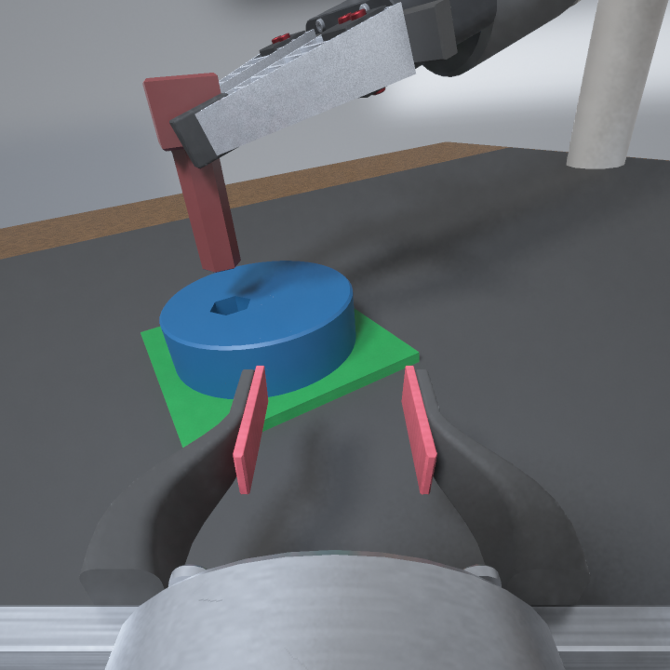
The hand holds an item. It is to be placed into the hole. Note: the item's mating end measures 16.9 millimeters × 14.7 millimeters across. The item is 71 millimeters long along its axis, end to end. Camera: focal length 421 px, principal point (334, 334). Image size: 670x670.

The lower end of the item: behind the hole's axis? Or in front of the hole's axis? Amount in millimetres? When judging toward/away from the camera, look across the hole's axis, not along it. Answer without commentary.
1.1 mm behind
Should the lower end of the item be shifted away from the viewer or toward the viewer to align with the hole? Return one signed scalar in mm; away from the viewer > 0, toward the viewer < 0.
-1.1
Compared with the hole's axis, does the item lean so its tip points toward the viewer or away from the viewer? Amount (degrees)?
1° away
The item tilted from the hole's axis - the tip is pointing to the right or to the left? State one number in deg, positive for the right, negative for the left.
0
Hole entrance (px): (230, 305)
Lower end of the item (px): (222, 265)
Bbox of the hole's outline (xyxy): [210, 296, 250, 315]
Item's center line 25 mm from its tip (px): (208, 208)
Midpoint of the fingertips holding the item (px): (174, 142)
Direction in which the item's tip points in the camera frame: [0.08, 0.85, 0.52]
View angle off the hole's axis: 65°
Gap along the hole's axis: 19.2 mm
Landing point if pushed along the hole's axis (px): (231, 304)
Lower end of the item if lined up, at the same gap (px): (221, 266)
